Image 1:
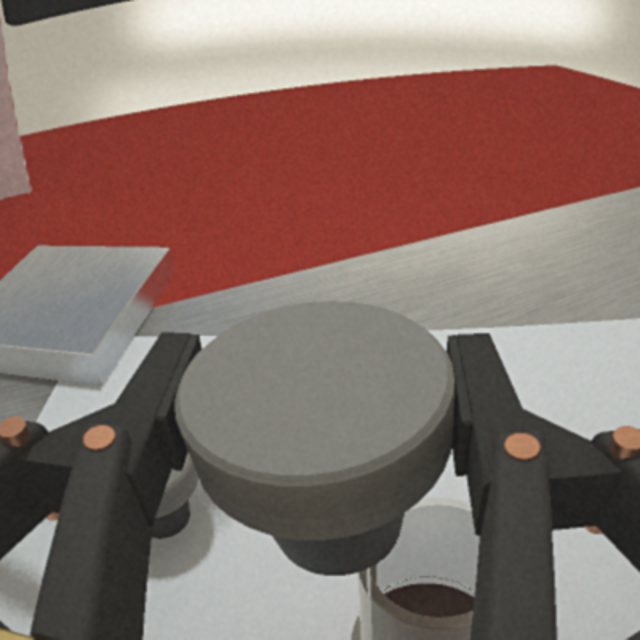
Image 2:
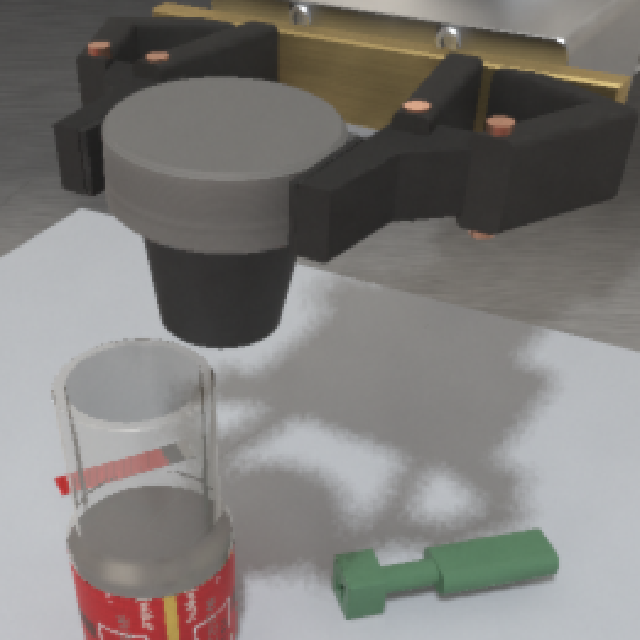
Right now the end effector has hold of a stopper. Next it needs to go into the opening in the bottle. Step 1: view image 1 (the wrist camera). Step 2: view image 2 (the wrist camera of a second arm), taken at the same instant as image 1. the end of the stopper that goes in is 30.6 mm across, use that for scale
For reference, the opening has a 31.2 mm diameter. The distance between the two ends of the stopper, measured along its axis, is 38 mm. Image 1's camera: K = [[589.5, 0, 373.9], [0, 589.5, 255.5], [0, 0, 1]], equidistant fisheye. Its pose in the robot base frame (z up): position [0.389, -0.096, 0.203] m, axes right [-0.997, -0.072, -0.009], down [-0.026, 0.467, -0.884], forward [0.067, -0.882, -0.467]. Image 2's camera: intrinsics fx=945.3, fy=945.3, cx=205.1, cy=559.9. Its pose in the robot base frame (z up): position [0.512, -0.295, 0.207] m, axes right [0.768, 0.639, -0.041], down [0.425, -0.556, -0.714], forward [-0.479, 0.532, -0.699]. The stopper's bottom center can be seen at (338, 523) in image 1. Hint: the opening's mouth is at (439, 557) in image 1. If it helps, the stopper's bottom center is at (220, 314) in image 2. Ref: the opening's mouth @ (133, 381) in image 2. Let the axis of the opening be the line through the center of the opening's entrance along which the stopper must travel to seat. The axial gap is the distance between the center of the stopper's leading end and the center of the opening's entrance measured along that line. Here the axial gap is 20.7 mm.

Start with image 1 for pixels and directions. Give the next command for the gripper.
Tilt the stopper's upper end 3 degrees right, pivoting on its bottom. Move the stopper 21.0 mm right and 5.8 mm farther from the camera. Then slide it straight in.
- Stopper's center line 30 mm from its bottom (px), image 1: (317, 413)
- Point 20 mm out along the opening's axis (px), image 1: (446, 504)
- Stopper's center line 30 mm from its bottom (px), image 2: (223, 168)
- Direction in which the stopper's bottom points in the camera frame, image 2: [-0.01, 0.69, 0.72]
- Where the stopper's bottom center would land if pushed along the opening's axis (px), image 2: (223, 399)
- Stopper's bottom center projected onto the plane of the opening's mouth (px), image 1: (343, 577)
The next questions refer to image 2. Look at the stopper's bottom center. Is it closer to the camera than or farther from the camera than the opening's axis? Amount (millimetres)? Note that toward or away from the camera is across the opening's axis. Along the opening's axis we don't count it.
Closer, 9.6 mm
